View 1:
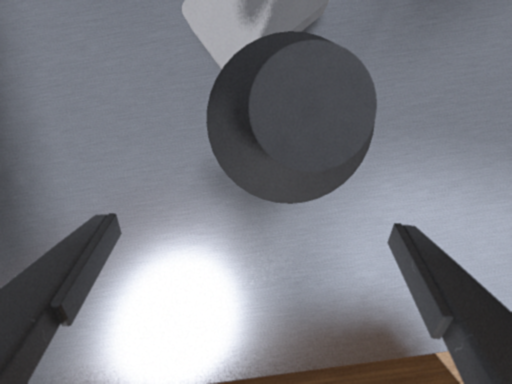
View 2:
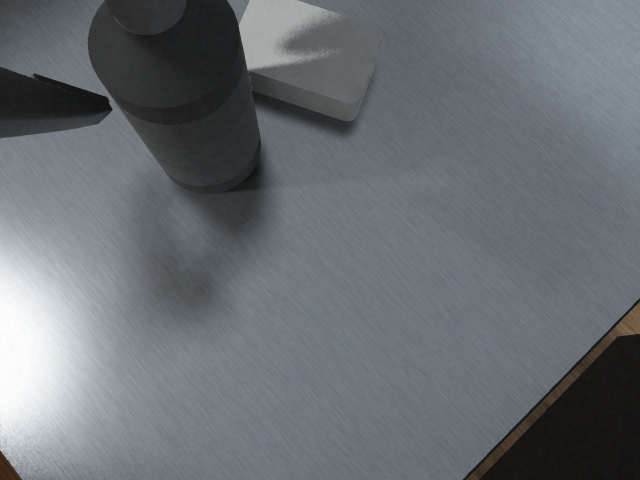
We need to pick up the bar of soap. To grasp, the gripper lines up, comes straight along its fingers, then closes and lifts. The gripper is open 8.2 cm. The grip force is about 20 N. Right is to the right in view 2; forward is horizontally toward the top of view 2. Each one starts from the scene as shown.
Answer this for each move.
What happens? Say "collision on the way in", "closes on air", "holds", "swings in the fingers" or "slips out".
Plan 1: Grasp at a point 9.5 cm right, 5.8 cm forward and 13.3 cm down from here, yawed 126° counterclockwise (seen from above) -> holds
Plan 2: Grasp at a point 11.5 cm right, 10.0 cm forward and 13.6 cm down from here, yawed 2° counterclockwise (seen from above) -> collision on the way in
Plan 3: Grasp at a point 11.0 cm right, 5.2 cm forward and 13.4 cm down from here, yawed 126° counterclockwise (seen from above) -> holds
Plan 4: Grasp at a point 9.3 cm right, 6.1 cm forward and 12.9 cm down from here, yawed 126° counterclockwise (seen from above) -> holds
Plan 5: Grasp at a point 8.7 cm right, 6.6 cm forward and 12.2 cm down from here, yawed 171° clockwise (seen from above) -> collision on the way in
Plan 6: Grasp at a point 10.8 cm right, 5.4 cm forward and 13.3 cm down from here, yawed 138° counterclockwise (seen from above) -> holds
